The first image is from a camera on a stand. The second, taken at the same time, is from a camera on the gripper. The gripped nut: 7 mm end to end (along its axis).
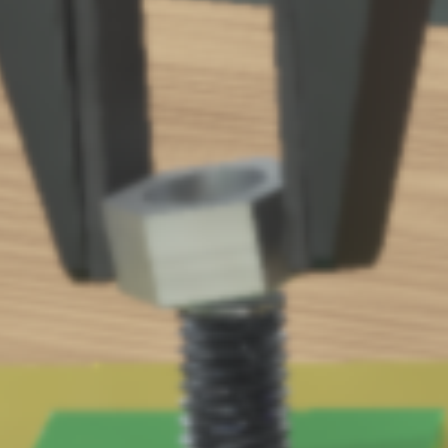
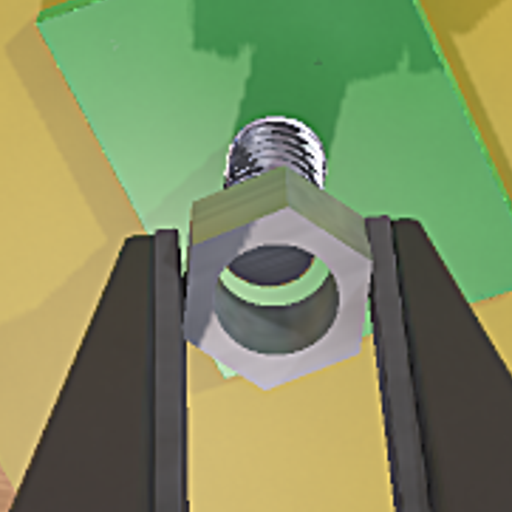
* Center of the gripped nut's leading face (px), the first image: (222, 279)
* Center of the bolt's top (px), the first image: (231, 295)
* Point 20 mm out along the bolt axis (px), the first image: (222, 13)
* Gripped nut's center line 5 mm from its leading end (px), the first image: (210, 211)
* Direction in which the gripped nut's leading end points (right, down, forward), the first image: [0.16, 0.96, 0.24]
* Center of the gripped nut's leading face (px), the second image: (273, 252)
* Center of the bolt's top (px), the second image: (266, 245)
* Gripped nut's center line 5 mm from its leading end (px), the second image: (275, 287)
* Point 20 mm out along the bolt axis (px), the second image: (243, 418)
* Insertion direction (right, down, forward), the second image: [0.11, -0.39, 0.91]
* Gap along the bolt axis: 1.1 mm
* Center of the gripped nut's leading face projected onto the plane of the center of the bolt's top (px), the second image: (274, 244)
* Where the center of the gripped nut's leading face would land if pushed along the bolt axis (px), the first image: (222, 295)
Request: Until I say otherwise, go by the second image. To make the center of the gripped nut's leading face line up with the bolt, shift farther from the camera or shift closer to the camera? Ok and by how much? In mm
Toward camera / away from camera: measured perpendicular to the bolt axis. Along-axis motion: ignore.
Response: Farther, 0.2 mm
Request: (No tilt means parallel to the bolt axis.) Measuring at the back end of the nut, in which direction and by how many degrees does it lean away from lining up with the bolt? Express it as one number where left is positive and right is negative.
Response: -5°
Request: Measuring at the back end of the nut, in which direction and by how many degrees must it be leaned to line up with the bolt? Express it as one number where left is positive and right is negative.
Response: +5°
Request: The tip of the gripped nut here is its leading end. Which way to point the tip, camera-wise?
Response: Toward the camera.
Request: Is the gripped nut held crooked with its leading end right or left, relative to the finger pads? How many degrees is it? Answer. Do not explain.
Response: 0°
